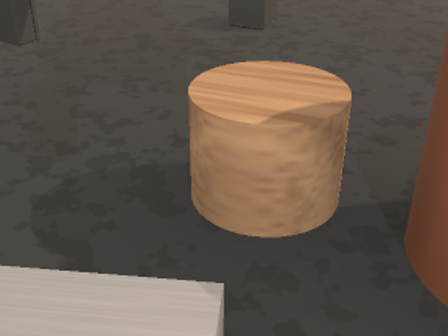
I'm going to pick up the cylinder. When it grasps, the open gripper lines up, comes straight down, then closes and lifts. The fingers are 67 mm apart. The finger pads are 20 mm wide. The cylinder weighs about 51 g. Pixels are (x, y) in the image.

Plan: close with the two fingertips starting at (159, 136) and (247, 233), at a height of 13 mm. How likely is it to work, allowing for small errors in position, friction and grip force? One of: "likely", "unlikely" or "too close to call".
too close to call
